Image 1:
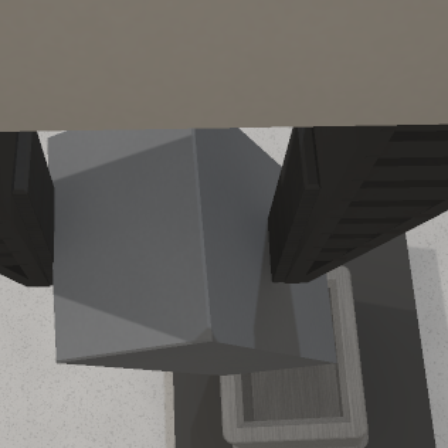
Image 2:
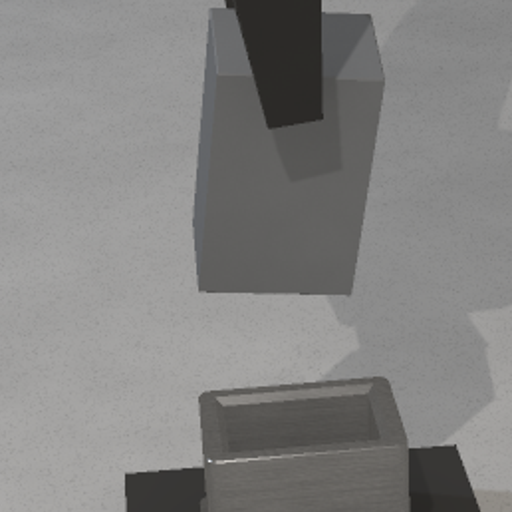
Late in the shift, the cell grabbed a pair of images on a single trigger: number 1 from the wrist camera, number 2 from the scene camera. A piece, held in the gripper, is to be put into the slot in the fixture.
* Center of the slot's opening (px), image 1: (287, 352)
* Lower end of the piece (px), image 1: (270, 289)
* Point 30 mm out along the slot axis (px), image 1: (280, 328)
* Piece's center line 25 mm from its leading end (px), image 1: (227, 272)
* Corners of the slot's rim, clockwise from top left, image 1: (235, 294), (330, 285), (343, 415), (243, 421)
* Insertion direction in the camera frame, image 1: [0.24, 0.27, 0.93]
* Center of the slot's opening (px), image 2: (300, 417)
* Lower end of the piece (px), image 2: (270, 259)
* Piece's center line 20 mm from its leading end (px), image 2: (278, 197)
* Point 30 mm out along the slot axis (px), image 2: (295, 316)
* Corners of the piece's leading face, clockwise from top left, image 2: (192, 223), (339, 227), (351, 296), (198, 293)
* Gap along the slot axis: 46.8 mm
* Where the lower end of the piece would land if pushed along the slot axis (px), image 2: (279, 420)
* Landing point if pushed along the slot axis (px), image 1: (283, 334)
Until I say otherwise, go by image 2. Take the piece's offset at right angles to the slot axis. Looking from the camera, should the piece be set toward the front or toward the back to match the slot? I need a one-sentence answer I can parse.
It should be set toward the back.
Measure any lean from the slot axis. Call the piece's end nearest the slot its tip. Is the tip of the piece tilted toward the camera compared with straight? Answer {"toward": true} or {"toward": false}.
{"toward": false}
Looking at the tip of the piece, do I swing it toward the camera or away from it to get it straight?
Toward
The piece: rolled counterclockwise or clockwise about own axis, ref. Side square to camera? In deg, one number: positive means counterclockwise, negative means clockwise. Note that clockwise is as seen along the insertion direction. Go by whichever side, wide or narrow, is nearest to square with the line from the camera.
+9
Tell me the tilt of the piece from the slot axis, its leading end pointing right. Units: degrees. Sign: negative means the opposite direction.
-8
